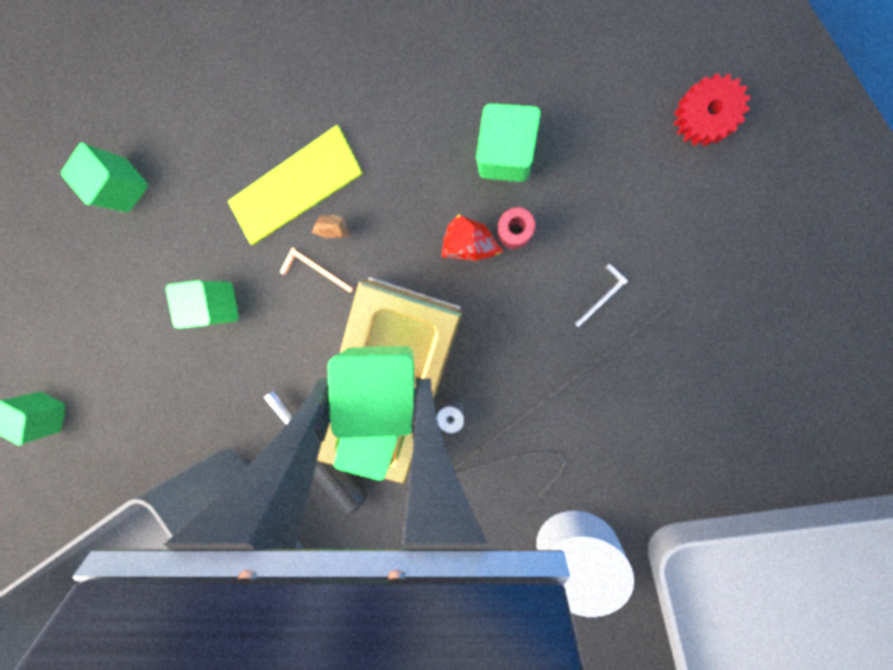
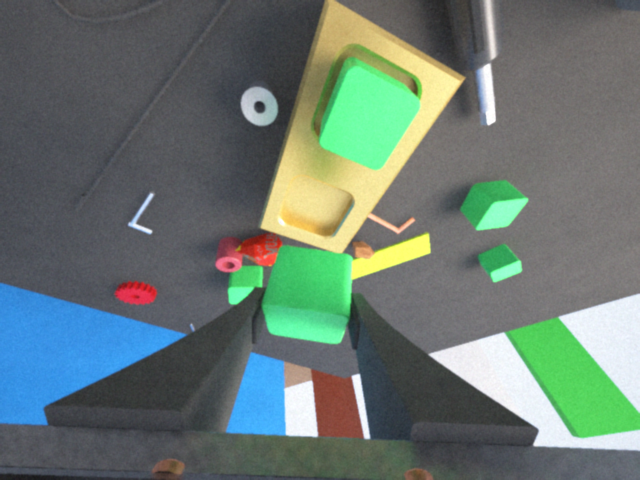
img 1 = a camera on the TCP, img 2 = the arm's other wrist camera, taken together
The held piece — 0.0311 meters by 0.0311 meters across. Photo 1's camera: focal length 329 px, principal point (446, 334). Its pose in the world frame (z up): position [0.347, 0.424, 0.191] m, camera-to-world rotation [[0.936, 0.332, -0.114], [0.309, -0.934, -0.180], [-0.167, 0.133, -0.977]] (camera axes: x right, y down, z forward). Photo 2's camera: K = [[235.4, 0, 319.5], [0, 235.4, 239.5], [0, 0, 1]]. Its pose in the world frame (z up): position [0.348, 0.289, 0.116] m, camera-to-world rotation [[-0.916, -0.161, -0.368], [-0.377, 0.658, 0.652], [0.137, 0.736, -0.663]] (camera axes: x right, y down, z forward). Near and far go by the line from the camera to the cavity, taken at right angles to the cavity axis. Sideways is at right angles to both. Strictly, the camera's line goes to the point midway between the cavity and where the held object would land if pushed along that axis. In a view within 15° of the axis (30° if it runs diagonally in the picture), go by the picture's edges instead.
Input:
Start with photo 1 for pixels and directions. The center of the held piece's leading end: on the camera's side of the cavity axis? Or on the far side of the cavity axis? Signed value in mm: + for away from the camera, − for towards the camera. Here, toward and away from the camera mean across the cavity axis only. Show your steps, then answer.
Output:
Photo 1: leading end at (379, 380), cavity at (398, 347)
Photo 2: leading end at (314, 269), cavity at (314, 210)
Let g be the gap along the axis, d the offset away from photo 1's camera, and s the offset to the right in photo 1
s ≈ -1.1 mm
In photo 1 it looks 17.0 mm out along the axis: 0.26 g + 0.97 d + 0.01 s = 17.0
In photo 2 it looks 26.7 mm out along the axis: 0.6 g - 0.73 d - 0.34 s = 26.7
Solving: g = 49.2 mm, d = 4.4 mm
Final answer: 4.4
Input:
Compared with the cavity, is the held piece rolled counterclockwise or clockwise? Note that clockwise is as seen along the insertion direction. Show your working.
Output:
Across its leading end, its midline runs from (345, 381) to (413, 379)
Matched to the cavity, that would run from (346, 371) to (411, 389)
So it's rolled about 18° counterclockwise
Final answer: Counterclockwise
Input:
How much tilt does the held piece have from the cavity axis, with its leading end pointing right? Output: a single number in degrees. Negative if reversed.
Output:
-1
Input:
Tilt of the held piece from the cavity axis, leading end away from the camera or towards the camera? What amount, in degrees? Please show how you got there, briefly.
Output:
If it were straight, the held piece would be seen about 22° from end-on
It's seen about 15° from end-on
Its rear end leans 22 - 15 = 7° towards the camera, so its leading end points away from the camera
Final answer: Away, 7 deg
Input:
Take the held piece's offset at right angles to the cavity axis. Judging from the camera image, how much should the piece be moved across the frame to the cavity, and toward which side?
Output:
1.1 mm toward the right
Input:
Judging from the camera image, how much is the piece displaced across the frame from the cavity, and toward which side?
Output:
1.1 mm toward the left
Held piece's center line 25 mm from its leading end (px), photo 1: (372, 396)
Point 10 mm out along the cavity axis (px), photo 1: (396, 351)
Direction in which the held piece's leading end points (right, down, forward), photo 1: [-0.10, -0.10, 0.99]
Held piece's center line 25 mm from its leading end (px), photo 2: (304, 323)
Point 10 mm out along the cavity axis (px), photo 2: (313, 220)
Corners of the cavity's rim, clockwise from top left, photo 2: (295, 173), (357, 197), (330, 240), (277, 222)
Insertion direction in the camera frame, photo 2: [0.05, -0.69, 0.72]
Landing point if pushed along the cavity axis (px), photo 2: (320, 206)
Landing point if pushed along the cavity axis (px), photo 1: (393, 352)
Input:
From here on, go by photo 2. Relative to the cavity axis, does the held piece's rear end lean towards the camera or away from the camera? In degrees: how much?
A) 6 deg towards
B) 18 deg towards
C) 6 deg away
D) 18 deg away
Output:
C
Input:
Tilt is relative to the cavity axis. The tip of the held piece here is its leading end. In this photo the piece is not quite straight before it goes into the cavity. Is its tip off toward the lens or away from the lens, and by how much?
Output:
Toward the lens, 6°
